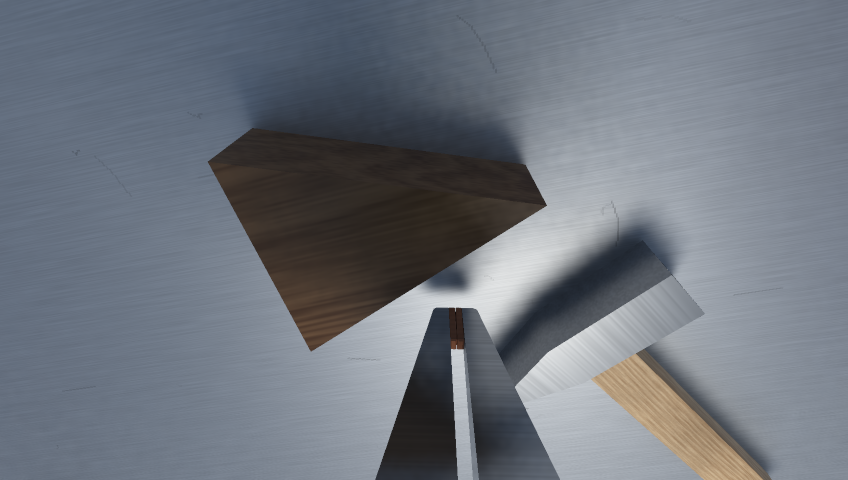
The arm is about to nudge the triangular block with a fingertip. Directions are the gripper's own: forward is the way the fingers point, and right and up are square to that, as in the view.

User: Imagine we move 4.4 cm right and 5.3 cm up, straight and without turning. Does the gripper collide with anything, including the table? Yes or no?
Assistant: No

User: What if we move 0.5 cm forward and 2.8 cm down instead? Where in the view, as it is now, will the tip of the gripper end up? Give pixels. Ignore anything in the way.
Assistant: (451, 356)

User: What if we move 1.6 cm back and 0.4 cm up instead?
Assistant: (458, 332)
